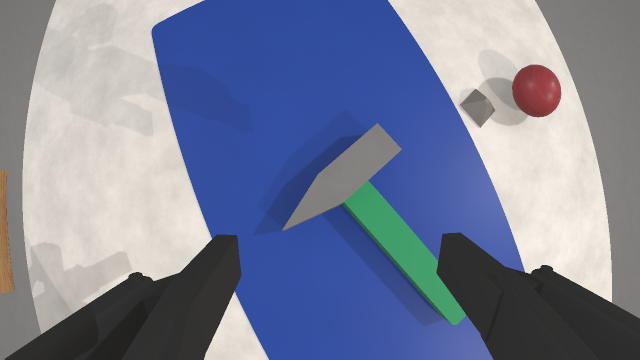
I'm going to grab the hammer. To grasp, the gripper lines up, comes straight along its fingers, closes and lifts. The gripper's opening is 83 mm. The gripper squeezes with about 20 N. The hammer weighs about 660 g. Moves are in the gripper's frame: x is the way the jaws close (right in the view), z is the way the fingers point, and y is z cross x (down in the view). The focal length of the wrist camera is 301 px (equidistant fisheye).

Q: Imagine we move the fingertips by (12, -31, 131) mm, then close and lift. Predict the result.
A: A finger hits the hammer on the way in.

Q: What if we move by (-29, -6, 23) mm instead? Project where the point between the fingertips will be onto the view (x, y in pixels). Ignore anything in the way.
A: (275, 225)

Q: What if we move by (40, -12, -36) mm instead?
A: (480, 268)

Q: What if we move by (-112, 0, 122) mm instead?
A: (194, 187)

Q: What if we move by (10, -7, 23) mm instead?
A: (359, 222)

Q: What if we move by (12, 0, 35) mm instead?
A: (359, 228)

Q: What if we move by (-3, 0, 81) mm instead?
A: (328, 202)

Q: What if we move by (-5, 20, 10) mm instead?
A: (329, 288)
